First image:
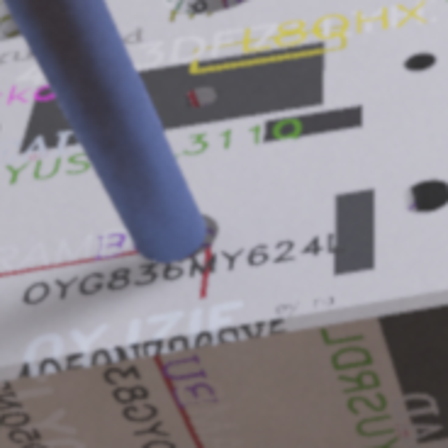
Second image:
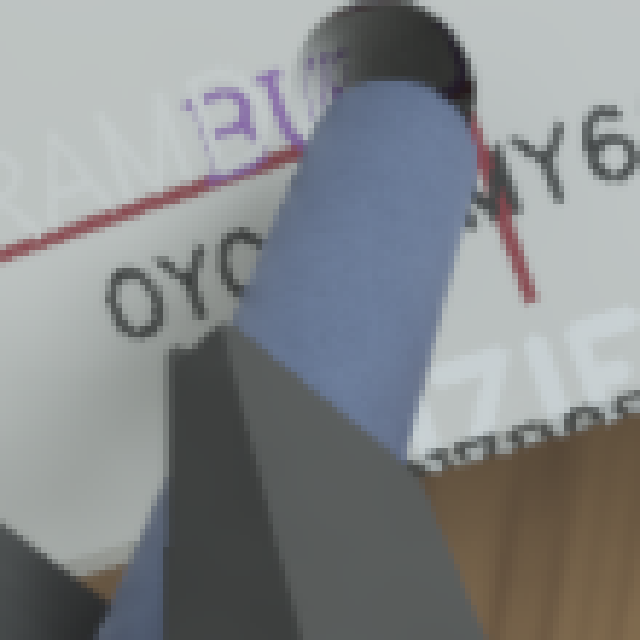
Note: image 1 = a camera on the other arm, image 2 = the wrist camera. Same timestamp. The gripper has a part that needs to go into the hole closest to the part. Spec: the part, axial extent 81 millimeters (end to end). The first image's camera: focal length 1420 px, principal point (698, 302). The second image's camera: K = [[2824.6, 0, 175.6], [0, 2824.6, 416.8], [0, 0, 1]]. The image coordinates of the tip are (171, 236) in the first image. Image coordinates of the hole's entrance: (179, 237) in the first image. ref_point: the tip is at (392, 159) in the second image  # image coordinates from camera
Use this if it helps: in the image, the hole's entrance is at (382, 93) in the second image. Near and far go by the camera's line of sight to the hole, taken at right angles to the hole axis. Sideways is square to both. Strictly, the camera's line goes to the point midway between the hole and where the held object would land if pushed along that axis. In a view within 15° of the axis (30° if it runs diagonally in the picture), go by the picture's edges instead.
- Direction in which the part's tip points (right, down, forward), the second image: [0.18, -0.42, 0.89]
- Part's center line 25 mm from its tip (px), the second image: (324, 364)
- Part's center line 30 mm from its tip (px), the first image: (88, 68)

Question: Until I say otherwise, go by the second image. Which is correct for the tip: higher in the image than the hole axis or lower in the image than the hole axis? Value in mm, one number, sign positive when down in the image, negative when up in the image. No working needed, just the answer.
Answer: +3.2

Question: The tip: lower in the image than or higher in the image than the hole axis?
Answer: Lower
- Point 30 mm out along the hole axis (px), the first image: (90, 30)
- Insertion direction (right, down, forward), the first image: [0.08, 0.72, 0.69]
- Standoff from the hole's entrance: 2.9 mm
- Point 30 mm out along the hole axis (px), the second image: (185, 162)

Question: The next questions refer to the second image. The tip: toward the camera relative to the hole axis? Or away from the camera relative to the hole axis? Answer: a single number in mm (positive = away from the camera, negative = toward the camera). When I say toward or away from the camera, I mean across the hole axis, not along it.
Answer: -0.1

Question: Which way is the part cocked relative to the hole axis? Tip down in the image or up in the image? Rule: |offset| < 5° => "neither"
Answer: Up

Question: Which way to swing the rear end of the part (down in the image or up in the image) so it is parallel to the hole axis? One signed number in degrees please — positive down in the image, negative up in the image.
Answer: -15

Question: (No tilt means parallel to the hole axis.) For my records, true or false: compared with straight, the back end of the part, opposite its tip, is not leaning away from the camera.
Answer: True

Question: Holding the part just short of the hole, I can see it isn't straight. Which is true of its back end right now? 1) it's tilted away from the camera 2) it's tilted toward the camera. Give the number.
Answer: 2
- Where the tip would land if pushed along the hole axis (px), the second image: (407, 153)
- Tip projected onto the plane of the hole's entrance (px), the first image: (179, 254)
